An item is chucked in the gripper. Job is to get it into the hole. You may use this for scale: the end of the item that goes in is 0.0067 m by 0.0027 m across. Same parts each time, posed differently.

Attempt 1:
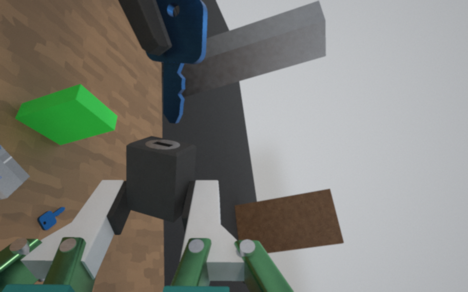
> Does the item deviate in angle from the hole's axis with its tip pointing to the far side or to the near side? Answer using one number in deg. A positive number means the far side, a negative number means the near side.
-3
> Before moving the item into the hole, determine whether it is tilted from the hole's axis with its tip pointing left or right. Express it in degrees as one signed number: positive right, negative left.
2
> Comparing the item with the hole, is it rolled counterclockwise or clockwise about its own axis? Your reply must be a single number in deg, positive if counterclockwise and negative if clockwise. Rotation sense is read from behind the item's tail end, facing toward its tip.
5
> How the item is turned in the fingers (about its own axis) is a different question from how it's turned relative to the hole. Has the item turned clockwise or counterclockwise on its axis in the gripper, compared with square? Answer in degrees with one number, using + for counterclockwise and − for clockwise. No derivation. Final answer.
17
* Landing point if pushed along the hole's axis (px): [172, 153]

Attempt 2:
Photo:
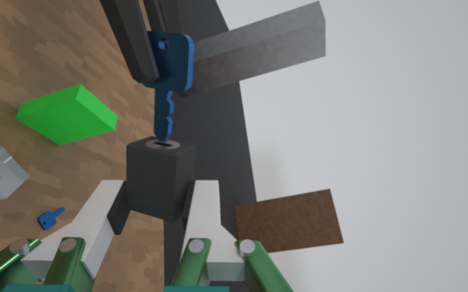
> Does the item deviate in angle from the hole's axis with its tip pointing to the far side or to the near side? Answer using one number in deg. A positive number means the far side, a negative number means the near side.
0
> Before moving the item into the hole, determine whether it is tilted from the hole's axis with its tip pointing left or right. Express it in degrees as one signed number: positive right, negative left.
0
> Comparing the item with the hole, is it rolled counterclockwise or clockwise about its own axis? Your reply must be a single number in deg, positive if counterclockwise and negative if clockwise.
0
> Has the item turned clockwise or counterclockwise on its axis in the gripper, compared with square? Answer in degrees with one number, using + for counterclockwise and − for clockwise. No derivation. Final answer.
20
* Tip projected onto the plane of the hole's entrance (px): [163, 144]

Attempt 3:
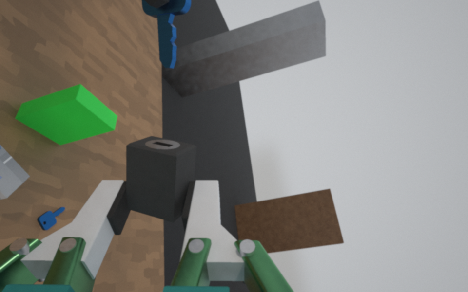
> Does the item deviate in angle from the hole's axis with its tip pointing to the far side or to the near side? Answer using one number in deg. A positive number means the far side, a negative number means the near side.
-8
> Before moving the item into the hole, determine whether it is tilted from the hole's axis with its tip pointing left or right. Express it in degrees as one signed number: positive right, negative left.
5
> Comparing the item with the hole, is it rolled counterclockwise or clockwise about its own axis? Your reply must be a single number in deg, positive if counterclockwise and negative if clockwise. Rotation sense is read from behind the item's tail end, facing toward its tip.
-3
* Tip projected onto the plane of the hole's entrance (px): [166, 137]

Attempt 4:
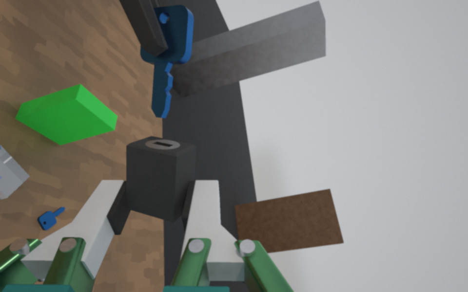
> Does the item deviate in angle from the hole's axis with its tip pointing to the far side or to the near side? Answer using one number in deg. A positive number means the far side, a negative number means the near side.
-14
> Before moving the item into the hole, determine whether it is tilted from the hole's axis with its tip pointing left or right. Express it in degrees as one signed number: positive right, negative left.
-2
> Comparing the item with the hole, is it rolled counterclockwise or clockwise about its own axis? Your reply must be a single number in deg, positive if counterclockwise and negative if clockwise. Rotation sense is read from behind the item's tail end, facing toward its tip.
-4
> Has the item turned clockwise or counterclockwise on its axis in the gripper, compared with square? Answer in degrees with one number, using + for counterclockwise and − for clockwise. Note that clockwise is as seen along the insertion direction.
0
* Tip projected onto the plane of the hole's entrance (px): [159, 146]

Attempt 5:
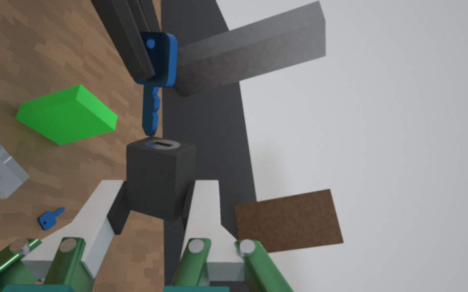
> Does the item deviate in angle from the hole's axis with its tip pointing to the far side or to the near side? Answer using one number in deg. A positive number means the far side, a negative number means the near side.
-2
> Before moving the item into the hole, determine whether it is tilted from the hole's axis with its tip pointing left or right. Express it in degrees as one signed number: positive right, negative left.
-1
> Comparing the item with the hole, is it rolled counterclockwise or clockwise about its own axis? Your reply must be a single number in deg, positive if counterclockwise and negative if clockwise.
-13
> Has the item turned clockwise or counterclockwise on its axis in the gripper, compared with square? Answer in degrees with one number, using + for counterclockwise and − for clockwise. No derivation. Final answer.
-13
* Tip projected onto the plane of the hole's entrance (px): [150, 138]

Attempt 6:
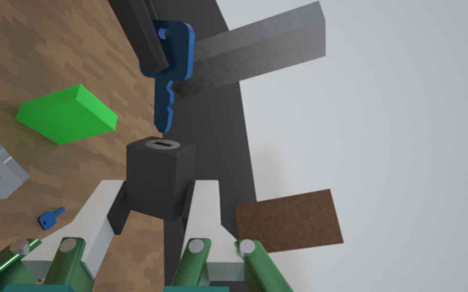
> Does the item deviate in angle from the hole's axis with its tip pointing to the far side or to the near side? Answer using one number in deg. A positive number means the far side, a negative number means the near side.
0
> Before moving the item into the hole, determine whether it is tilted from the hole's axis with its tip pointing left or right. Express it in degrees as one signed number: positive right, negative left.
0
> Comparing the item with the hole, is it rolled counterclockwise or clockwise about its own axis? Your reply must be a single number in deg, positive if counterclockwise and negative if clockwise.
0
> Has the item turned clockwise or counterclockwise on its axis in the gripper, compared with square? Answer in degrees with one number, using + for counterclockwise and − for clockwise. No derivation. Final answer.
0
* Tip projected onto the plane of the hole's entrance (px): [162, 144]

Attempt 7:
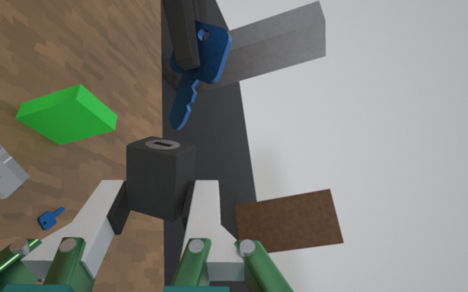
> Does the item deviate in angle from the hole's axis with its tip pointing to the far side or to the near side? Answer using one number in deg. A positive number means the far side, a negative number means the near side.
-5
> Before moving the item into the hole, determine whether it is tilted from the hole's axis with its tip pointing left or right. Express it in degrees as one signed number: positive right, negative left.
-15
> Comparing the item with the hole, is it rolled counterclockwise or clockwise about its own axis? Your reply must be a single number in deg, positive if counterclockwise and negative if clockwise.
0
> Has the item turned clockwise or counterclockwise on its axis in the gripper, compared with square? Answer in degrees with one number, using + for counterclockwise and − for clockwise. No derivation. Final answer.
0
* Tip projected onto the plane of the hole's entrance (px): [175, 146]

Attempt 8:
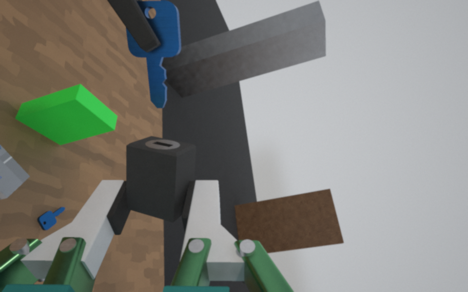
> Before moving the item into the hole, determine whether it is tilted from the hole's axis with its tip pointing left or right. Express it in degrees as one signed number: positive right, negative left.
7
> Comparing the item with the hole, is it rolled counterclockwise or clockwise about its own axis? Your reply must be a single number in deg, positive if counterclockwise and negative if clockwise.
17
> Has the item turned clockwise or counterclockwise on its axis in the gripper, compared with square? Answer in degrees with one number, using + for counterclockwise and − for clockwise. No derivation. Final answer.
-5
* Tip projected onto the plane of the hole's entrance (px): [159, 136]
